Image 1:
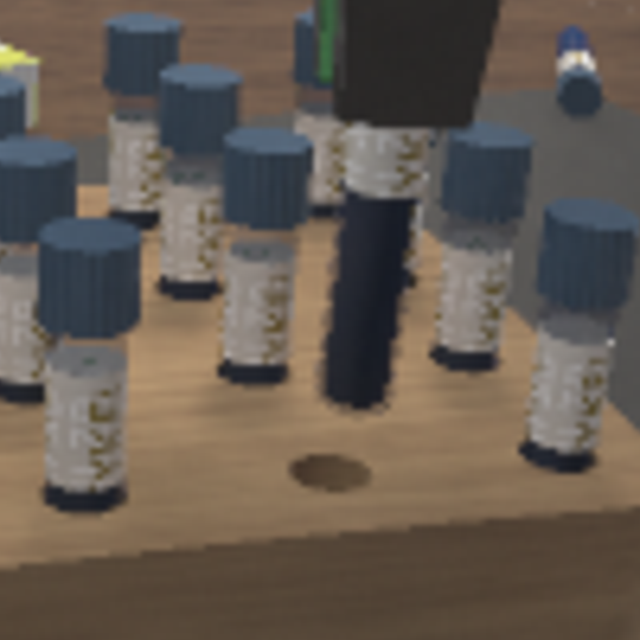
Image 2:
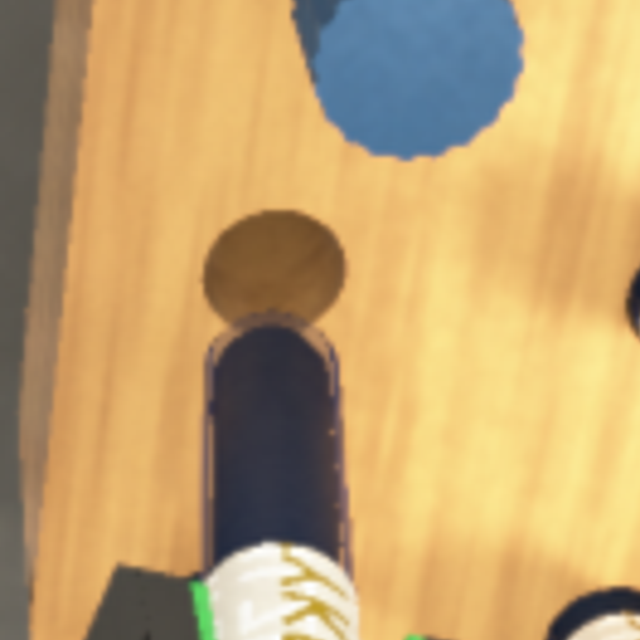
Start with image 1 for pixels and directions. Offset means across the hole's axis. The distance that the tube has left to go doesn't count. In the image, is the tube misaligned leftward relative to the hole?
No
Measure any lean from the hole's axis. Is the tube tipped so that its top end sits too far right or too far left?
right
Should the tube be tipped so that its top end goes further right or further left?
left
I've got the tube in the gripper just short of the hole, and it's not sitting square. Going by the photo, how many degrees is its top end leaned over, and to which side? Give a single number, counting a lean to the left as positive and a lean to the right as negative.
-2°
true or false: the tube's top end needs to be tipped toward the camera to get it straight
false
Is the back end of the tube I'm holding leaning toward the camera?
Yes.
